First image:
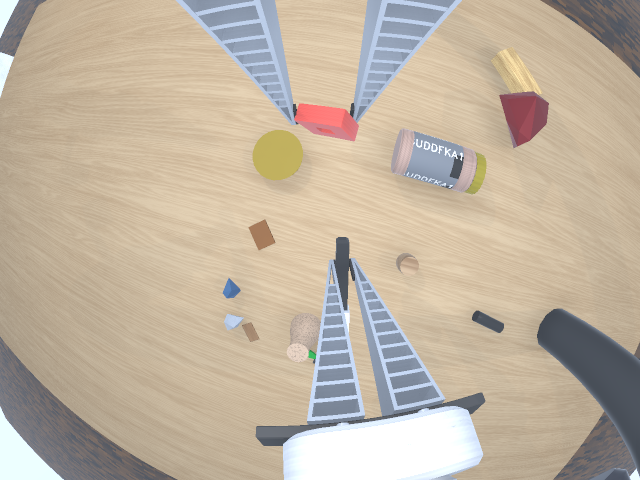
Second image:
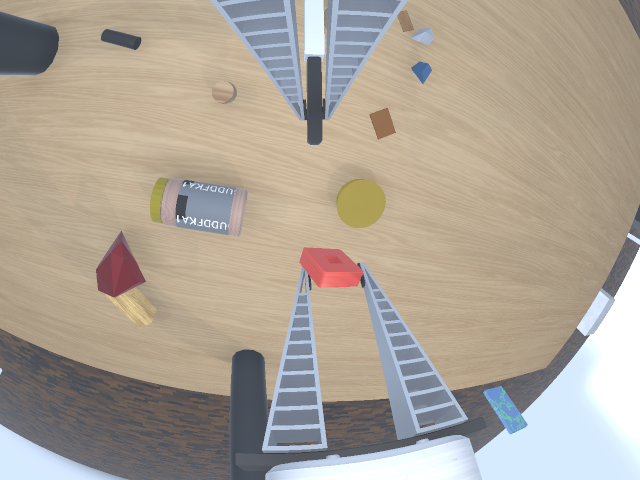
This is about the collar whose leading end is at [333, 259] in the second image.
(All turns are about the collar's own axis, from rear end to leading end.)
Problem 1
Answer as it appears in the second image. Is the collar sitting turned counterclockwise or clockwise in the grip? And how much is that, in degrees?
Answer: 22° counterclockwise
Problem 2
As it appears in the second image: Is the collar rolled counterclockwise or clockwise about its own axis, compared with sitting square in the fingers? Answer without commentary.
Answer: counterclockwise
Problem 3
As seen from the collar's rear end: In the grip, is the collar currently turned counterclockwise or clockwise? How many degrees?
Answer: 22° clockwise
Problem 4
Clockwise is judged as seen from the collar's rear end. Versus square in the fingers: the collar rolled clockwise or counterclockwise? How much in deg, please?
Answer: 22° clockwise
